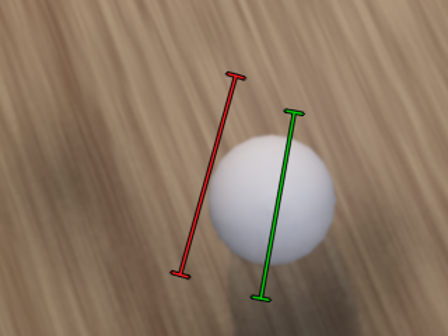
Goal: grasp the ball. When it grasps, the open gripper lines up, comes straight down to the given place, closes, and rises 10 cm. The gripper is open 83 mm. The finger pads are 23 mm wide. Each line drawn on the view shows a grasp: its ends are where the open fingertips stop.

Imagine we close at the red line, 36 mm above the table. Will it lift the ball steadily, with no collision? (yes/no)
no
